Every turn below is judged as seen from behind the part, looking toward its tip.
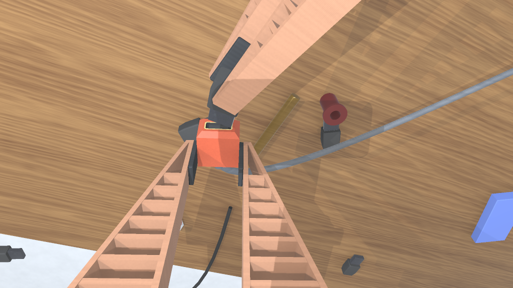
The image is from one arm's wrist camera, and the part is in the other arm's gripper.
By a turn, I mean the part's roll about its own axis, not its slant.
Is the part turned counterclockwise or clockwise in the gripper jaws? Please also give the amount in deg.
Clockwise, 21 deg
